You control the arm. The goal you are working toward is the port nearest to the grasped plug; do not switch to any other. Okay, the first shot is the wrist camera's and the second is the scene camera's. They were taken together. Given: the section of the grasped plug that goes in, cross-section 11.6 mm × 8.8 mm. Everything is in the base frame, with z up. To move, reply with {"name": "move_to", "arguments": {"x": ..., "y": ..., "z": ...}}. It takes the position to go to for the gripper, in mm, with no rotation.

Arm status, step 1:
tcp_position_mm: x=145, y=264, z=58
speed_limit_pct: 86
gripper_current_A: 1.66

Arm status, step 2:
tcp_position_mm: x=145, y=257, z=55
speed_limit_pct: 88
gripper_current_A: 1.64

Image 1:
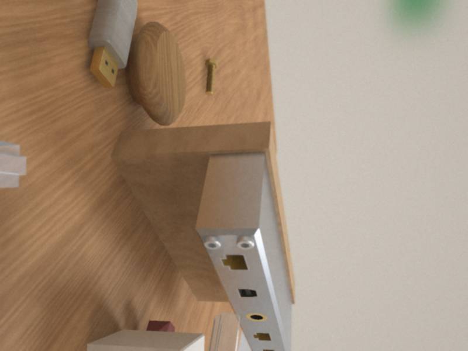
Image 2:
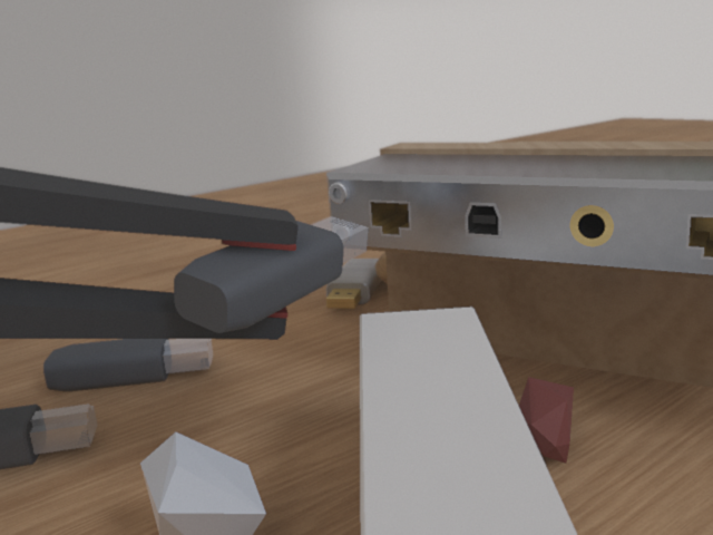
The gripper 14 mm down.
{"name": "move_to", "arguments": {"x": 145, "y": 257, "z": 41}}
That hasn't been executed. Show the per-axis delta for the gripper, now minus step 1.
x=0, y=-7, z=-3
